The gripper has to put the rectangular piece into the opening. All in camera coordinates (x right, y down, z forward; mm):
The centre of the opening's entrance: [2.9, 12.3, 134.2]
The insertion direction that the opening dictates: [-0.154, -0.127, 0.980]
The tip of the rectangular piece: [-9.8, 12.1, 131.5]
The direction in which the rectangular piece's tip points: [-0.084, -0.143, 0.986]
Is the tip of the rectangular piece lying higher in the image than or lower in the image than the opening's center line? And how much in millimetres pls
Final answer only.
1 mm higher
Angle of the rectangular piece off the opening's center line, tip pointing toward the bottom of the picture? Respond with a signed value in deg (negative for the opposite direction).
-1
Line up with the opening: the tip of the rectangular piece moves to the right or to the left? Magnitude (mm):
13 mm right
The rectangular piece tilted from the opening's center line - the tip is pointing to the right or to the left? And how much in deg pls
4° right
